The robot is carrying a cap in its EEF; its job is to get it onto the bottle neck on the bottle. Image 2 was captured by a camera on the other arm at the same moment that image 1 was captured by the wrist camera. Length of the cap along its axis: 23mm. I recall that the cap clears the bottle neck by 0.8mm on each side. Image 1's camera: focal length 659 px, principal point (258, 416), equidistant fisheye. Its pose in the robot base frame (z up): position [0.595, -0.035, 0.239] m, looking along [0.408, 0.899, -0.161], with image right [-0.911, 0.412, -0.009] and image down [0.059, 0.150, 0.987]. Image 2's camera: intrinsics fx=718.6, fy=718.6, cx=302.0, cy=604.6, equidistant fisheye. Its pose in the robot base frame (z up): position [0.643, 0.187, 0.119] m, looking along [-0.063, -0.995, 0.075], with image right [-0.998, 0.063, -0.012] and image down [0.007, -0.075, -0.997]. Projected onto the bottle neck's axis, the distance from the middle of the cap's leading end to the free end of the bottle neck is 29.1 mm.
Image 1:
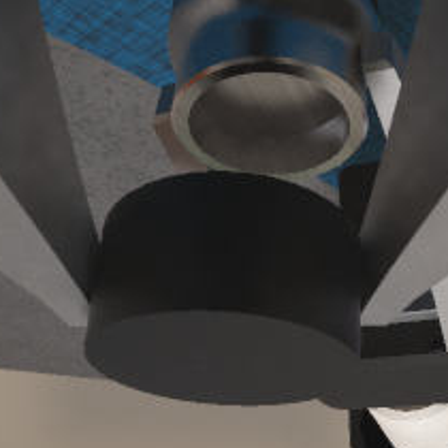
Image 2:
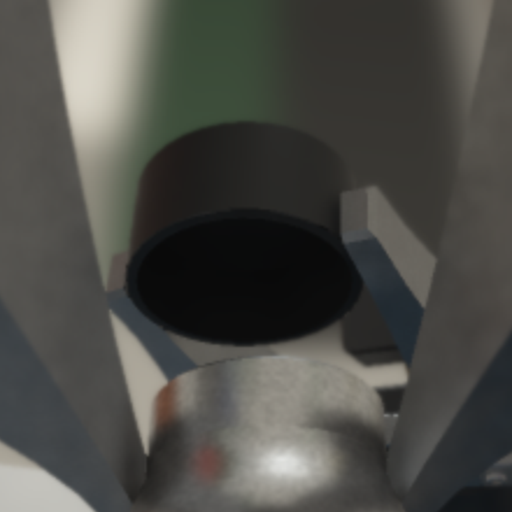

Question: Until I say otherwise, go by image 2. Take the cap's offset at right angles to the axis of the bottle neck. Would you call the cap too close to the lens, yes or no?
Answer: No
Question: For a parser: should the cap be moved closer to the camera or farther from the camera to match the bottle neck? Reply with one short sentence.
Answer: It should be moved closer to the camera.
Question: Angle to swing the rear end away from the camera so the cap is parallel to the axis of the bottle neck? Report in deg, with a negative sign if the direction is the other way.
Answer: 0
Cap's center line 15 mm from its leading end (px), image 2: (245, 229)
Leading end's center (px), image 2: (244, 287)
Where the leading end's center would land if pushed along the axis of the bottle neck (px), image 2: (241, 420)
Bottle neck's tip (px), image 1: (268, 128)
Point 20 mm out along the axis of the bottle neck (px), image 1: (264, 208)
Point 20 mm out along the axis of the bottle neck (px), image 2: (267, 315)
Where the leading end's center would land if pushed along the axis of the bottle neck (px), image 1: (241, 122)
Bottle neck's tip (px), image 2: (266, 411)
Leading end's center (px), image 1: (231, 245)
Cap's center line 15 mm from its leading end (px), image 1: (225, 321)
